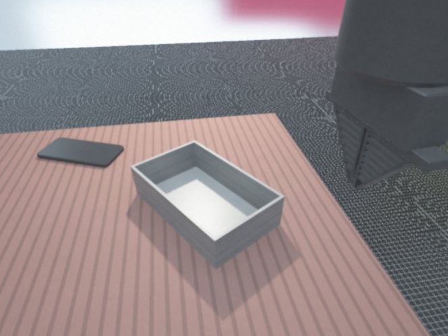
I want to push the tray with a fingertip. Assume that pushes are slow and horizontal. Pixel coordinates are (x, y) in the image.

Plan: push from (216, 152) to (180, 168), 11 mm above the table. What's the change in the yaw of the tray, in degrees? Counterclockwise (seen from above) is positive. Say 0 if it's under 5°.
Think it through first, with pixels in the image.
In the image, it goes mostly left.
The center of mass is at (203, 199).
The push's line passes above the center of mass.
Pushing left, above the center of mass, turns it counterclockwise.
Answer: 21
